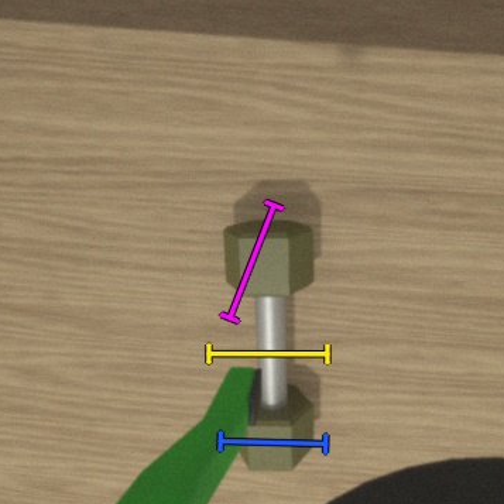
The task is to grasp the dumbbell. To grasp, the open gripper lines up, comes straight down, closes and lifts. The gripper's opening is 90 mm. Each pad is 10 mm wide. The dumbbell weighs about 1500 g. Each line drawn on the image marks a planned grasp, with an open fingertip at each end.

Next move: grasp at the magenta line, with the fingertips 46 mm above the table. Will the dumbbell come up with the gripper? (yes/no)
no
